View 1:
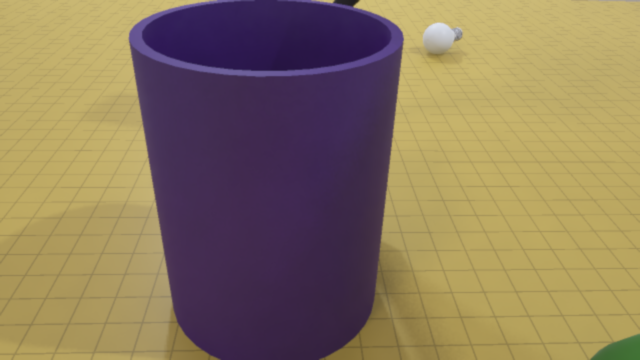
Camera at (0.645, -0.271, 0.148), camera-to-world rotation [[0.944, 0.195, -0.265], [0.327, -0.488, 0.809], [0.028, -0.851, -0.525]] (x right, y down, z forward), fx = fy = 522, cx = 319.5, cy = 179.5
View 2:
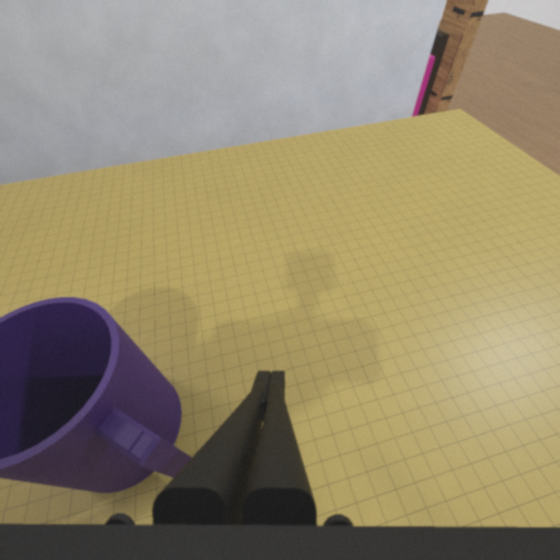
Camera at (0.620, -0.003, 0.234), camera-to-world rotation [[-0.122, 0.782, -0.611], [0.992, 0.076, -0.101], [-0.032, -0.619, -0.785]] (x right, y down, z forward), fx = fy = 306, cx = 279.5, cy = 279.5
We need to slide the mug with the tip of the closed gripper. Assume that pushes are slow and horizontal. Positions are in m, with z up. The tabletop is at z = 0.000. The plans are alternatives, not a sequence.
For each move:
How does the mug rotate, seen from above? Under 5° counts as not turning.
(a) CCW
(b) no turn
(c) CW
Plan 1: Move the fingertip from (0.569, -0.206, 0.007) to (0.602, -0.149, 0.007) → a
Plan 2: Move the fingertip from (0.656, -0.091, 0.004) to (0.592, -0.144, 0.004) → c
